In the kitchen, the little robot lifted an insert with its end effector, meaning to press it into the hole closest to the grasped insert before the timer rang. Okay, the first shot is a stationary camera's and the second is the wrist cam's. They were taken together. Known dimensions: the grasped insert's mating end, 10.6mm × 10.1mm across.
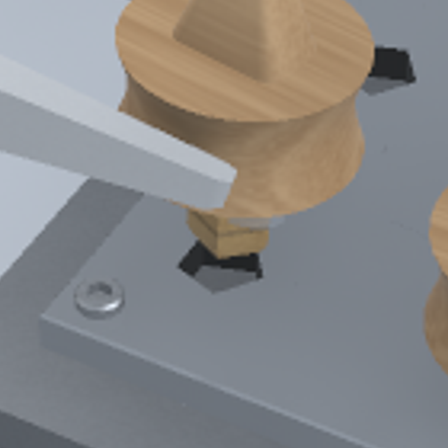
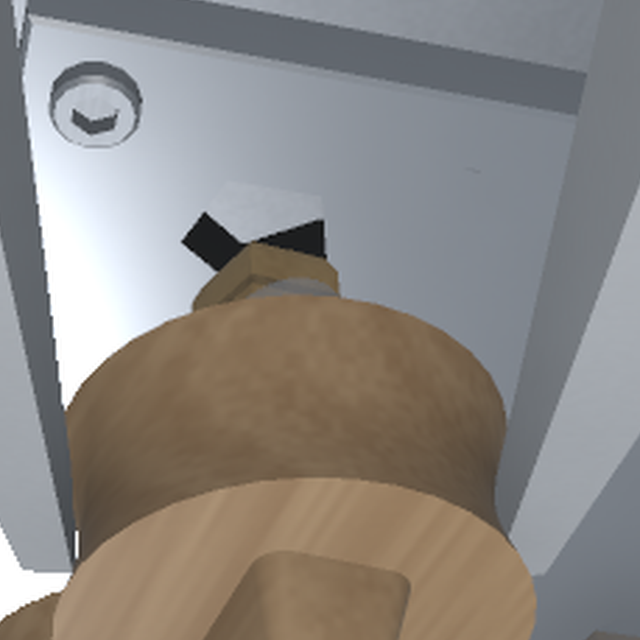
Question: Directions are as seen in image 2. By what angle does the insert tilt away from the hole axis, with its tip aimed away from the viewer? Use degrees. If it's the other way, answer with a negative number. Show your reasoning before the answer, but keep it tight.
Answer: If it were straight, the insert would be seen about 43° from end-on
It's seen about 46° from end-on
Its tail end leans 46 - 43 = 3° away from the viewer, so its tip points toward the viewer
Final answer: -3
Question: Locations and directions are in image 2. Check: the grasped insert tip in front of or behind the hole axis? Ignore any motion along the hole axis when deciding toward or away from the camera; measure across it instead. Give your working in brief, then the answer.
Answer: Image 2: tip at (268,286), hole at (259,236)
Image 1: tip at (230,235), hole at (222,262)
Let g be the gap along the axis, d the offset away from image 2's camera, and s the offset to the right in image 2
s ≈ 0.6 mm
In image 2 it looks 3.5 mm out along the axis: 0.67 g + 0.74 d = 3.5
In image 1 it looks 3.4 mm out along the axis: 0.73 g - 0.18 d + 0.66 s = 3.4
Solving: g = 4.3 mm, d = 0.8 mm
Final answer: behind
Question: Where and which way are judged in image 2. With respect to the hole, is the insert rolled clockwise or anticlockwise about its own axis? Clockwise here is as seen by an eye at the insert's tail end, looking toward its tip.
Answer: clockwise
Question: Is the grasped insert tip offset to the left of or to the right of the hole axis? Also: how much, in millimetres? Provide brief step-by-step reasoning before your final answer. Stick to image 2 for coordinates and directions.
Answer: Tip at (268,286), hole at (259,236)
Gap along the axis ≈ 4.3 mm
Pushed straight in, it lands at (268,246)
Its miss has a component of 8.6 px to the right
Scale that way ≈ 13.76 px/mm
Offset = 8.6 / 13.76 = 0.6 mm
Final answer: 0.6 mm right
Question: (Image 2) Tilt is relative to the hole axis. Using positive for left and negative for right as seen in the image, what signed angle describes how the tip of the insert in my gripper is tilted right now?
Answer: 3°
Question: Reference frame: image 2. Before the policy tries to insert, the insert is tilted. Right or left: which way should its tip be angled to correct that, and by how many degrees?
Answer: Right, 3 degrees
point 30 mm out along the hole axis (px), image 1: (223,77)
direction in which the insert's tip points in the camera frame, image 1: [-0.02, 0.78, 0.63]
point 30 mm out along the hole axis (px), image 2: (261,558)
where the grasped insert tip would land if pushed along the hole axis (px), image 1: (230,260)
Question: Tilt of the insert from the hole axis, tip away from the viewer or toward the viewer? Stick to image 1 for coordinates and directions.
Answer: toward
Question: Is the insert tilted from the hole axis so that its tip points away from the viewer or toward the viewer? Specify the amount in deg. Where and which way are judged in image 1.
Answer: 2 degrees toward
